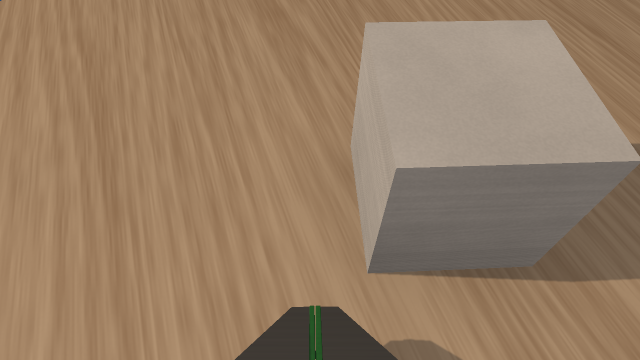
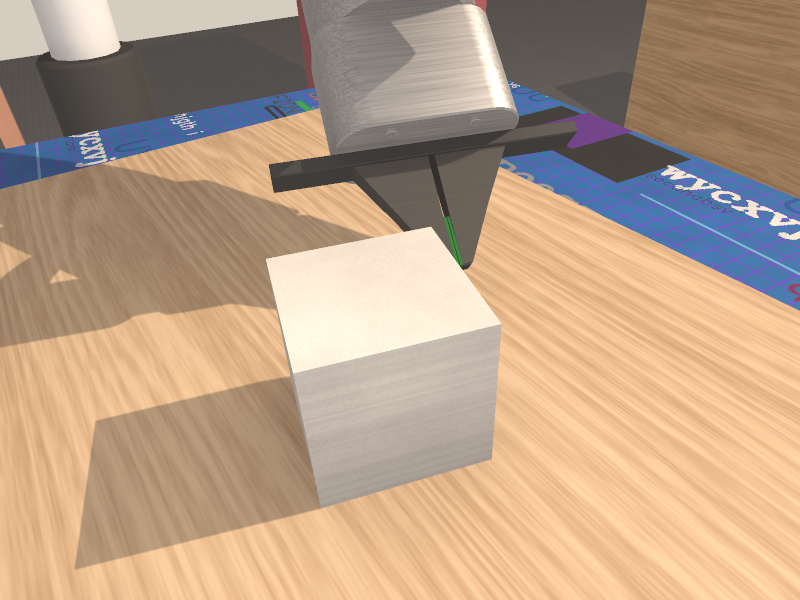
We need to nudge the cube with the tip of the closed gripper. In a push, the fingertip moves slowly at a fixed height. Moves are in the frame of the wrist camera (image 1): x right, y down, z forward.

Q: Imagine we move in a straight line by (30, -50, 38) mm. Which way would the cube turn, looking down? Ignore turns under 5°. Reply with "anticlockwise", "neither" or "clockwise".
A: clockwise
